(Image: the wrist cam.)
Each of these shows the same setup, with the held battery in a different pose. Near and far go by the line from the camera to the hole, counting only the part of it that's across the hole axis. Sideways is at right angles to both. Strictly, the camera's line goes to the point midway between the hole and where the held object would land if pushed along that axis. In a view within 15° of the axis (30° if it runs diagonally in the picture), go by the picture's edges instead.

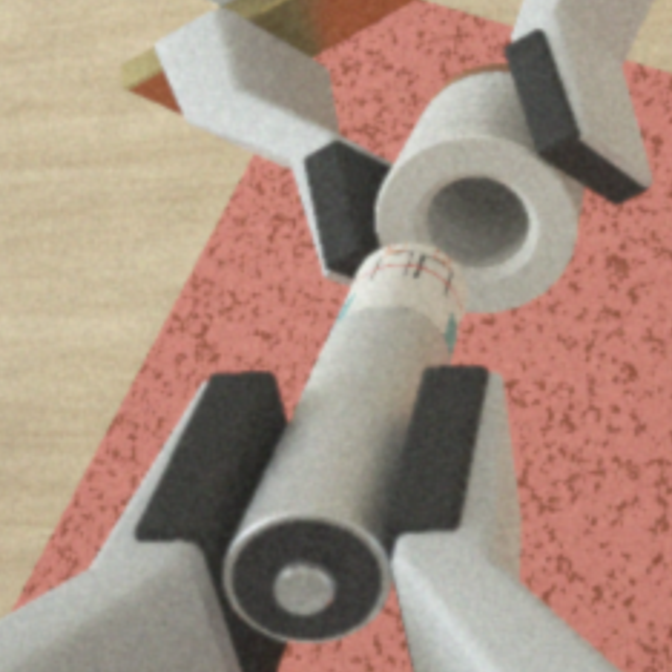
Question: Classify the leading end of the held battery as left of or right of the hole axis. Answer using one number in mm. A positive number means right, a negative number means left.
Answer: -5.0

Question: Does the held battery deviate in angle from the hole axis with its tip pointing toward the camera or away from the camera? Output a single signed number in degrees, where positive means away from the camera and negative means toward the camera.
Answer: 2
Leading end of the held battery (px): (411, 291)
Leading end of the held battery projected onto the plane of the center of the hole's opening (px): (436, 232)

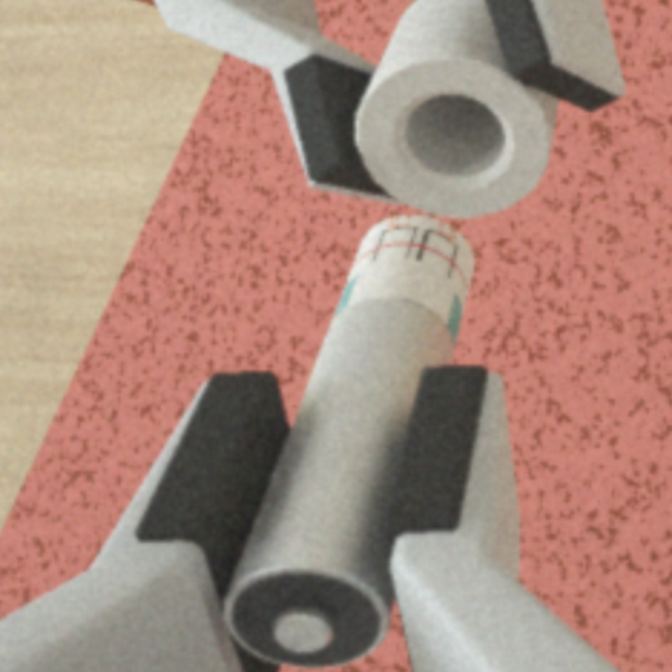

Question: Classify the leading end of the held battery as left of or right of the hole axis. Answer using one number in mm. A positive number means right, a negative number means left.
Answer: 0.0

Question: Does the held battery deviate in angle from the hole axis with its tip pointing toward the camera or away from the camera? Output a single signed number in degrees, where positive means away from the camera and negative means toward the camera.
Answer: 0
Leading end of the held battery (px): (417, 258)
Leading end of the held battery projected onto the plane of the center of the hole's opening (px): (453, 141)

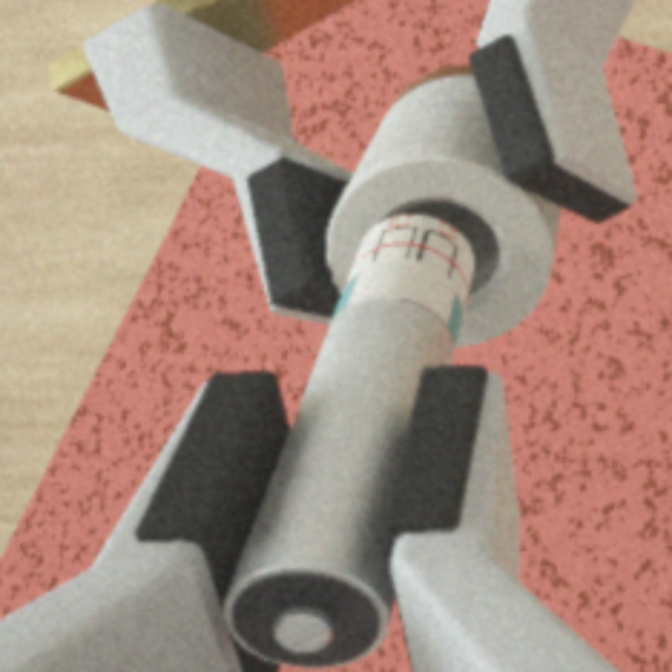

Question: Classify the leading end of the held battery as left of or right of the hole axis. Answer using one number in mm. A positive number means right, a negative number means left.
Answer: -2.6

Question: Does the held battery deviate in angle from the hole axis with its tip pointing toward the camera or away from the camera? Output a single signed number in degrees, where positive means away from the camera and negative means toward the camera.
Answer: -6
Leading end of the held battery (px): (417, 258)
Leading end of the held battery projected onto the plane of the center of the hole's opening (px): (419, 254)

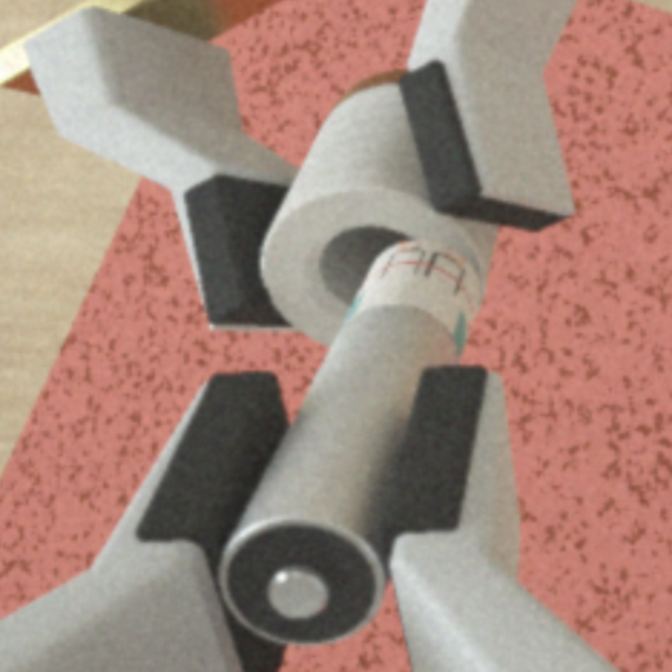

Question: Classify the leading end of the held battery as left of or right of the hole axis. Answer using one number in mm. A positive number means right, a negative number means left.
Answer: 6.5

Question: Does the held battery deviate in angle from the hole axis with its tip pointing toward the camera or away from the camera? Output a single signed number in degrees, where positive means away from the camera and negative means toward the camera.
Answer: 9
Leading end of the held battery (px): (424, 288)
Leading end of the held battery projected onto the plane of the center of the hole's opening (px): (426, 281)

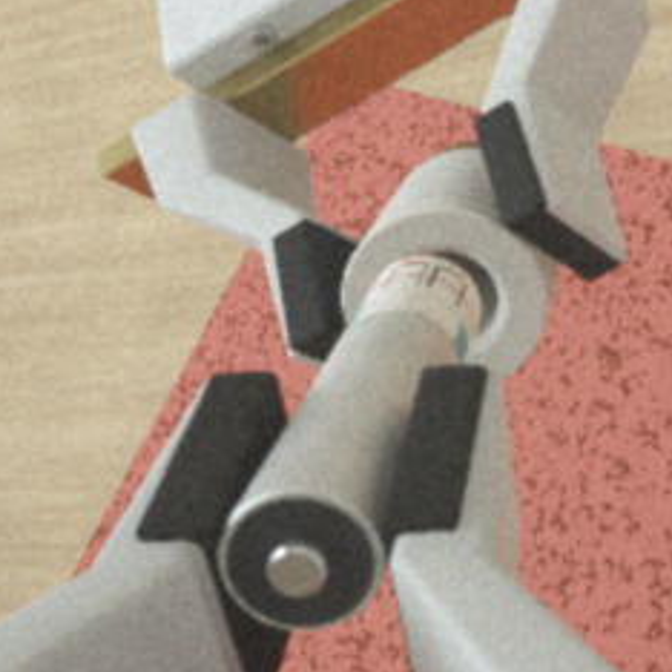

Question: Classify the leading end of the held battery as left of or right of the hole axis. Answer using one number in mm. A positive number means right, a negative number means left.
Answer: -2.1

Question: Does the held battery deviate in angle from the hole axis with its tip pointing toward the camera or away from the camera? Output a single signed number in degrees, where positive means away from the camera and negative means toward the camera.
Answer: 0
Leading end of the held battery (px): (426, 305)
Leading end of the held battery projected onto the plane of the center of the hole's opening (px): (442, 271)

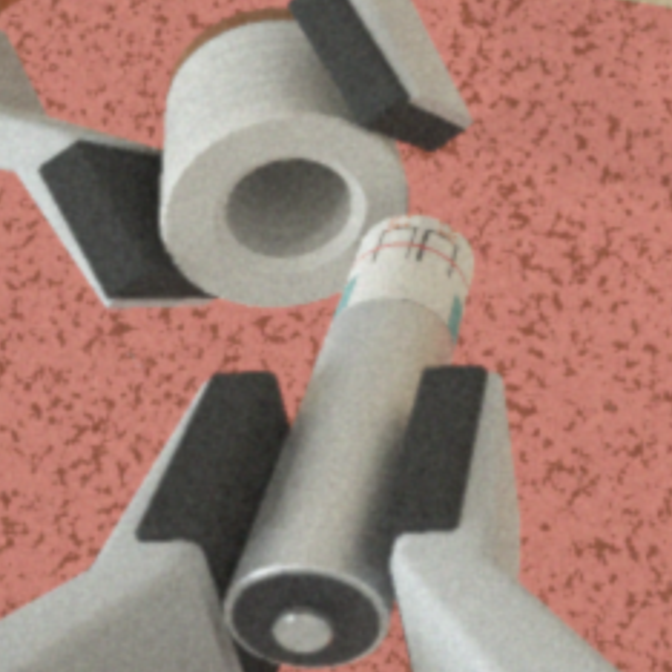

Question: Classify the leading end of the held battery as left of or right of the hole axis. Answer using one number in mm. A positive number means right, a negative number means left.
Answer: 13.7

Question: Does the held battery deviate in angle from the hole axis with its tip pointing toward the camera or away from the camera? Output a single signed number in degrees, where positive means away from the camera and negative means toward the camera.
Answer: 1
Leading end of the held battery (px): (417, 258)
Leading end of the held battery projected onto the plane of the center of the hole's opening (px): (412, 238)

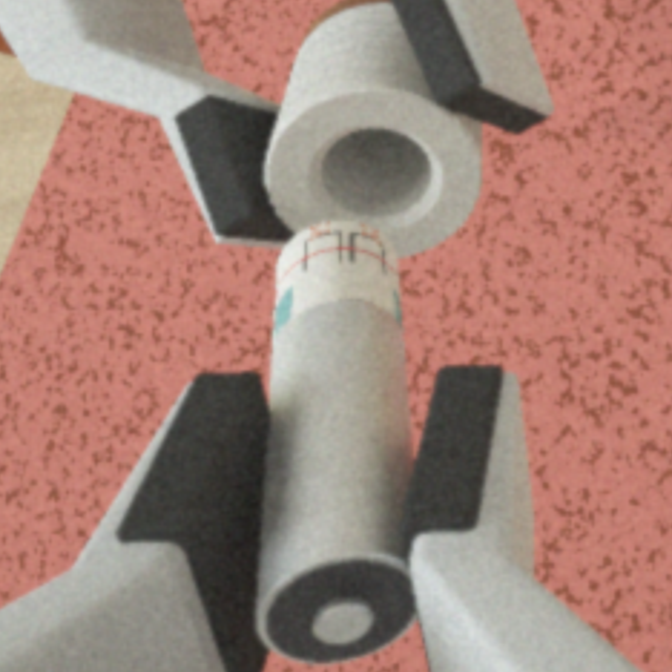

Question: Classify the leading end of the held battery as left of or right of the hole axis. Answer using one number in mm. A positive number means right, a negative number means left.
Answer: -3.1

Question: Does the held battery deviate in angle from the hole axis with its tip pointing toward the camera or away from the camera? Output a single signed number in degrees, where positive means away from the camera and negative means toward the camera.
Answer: 2
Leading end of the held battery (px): (338, 265)
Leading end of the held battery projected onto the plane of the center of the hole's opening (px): (349, 197)

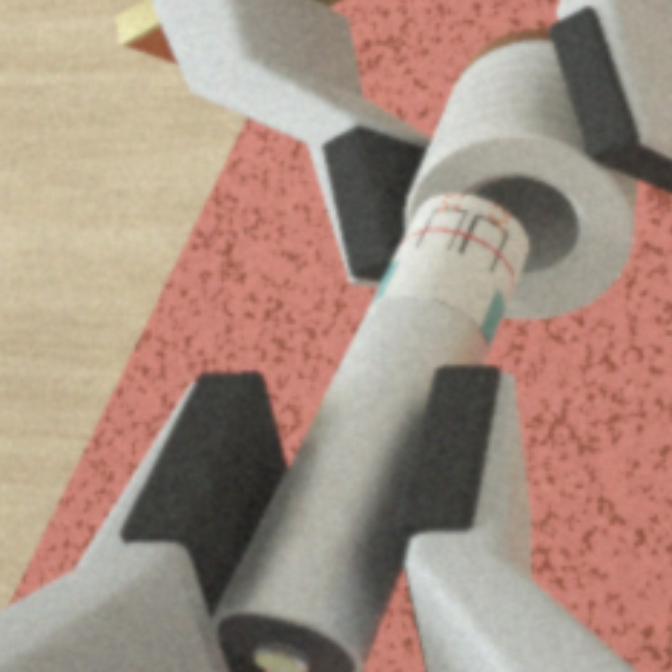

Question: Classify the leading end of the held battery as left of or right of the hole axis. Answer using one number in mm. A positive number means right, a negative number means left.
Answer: -5.5

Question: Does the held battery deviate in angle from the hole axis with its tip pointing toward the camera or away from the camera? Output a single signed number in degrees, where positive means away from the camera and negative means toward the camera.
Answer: -16
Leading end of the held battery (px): (473, 232)
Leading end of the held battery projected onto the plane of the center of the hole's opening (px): (476, 222)
